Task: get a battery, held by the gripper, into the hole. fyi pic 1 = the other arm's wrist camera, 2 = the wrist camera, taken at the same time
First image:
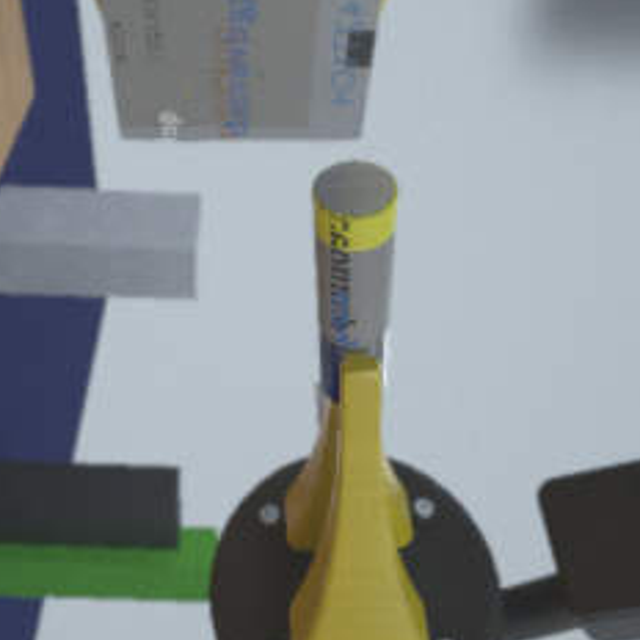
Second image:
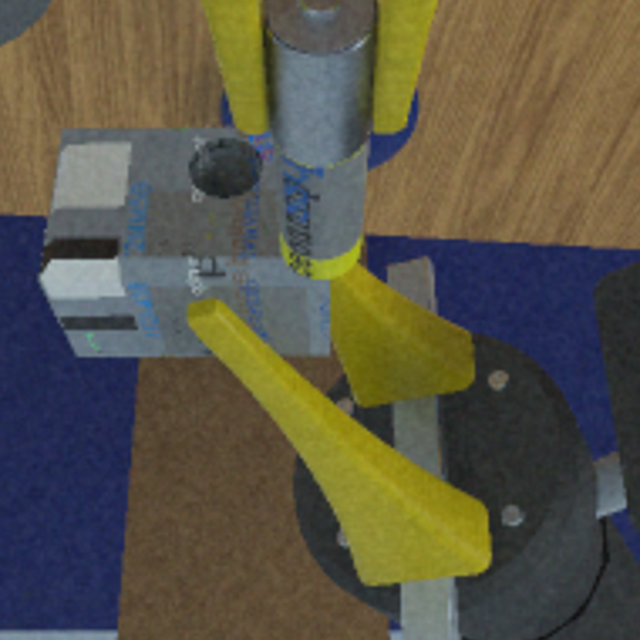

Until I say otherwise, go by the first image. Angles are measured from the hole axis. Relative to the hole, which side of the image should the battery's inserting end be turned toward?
Right
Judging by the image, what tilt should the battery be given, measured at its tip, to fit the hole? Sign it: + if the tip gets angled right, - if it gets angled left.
5.7°
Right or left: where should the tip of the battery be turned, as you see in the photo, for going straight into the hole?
right
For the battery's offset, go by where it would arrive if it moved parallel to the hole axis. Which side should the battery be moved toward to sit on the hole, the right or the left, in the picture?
left
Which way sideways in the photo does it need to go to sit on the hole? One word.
left
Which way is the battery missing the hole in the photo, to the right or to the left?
It's missing it to the right.
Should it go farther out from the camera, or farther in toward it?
Farther out from the camera, 12.6 mm.
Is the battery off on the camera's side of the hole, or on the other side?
the camera's side
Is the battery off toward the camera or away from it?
toward
